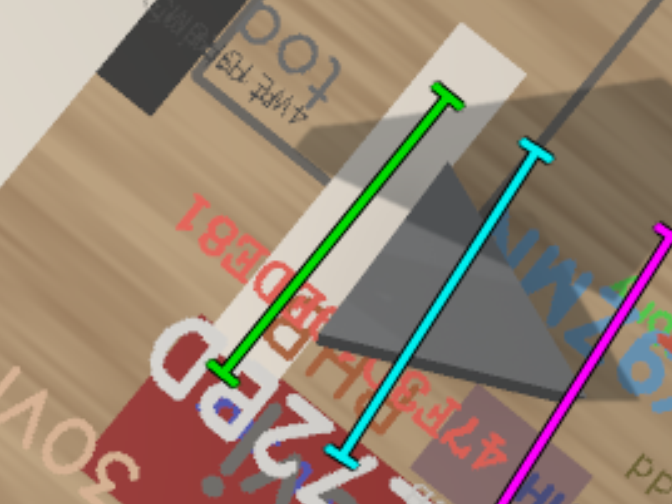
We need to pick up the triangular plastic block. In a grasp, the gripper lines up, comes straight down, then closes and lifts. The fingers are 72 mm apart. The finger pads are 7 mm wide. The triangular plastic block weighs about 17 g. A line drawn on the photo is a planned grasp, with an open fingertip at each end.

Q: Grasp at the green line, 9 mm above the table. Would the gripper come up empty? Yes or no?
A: Yes
